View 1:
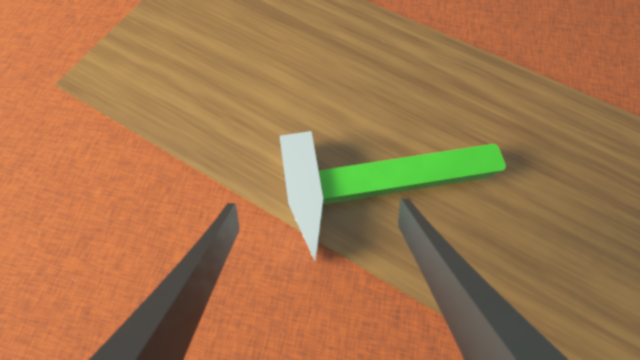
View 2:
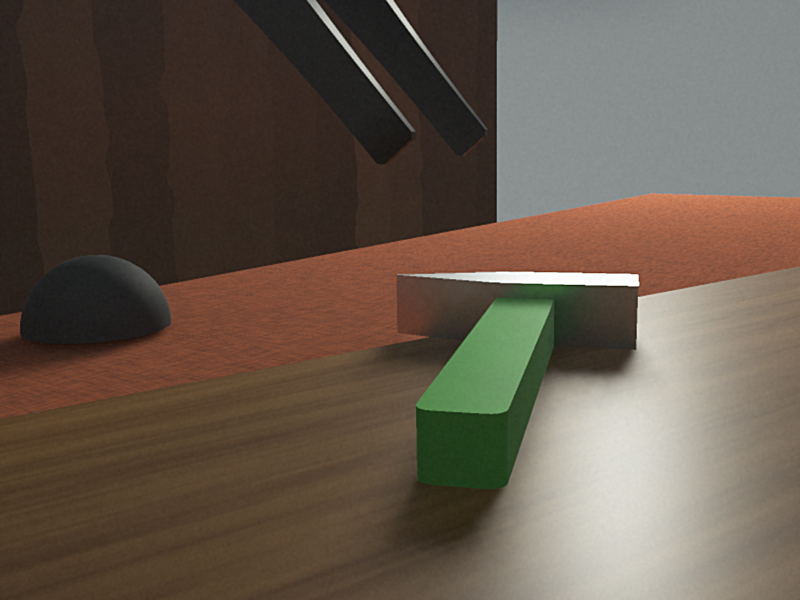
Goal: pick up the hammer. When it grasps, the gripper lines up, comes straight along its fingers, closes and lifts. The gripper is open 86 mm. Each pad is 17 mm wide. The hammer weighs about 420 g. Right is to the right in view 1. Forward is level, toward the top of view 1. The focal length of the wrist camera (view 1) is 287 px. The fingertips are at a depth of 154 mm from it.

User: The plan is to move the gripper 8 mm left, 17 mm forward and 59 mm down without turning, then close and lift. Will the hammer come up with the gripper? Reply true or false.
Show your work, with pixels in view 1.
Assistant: Open fingertips: (250, 209) and (365, 206)
Their height above the table: 19 mm
Way in: clear.
The fingers overlap it by 16 mm from their tips.
Width at the pads: 24 mm
Once gripped, the pads press on it about 10° from head-on.
Weight: about 420 g
Center of mass: (313, 184)
The pads can hold that.
Answer: true

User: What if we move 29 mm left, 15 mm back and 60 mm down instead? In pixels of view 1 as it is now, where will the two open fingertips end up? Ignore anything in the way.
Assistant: (219, 254) and (339, 250)

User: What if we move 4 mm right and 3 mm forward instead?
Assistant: (245, 210) and (405, 206)
